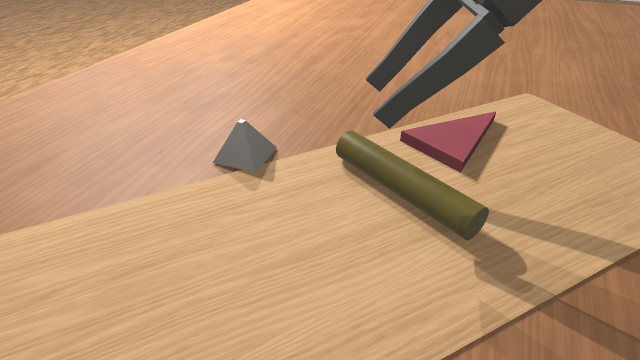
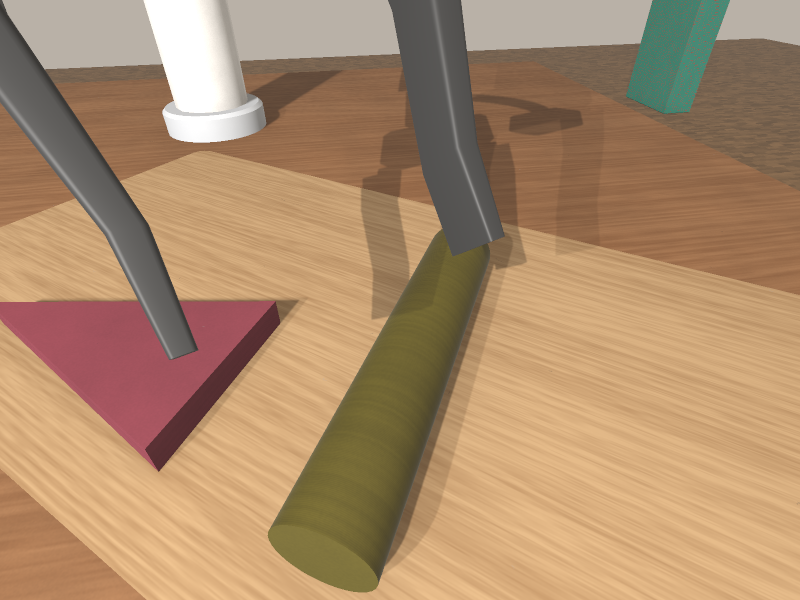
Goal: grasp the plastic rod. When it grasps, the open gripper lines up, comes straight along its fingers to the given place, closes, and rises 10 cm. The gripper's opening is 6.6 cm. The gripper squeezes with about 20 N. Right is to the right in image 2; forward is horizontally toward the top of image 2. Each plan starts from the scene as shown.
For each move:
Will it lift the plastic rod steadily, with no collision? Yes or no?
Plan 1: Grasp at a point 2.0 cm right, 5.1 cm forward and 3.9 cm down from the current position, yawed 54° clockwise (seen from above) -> No
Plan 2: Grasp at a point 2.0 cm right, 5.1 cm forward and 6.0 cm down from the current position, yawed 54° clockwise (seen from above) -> Yes
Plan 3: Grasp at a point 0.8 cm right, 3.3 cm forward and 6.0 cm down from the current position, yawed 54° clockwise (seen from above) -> Yes
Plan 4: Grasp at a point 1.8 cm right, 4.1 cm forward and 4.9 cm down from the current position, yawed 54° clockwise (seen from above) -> Yes
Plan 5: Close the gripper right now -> No
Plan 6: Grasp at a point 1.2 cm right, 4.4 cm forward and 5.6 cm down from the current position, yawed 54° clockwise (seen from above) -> Yes
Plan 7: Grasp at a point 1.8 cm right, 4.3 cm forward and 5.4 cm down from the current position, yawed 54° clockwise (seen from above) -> Yes
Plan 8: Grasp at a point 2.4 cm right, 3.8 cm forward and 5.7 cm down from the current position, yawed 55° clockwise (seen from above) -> Yes
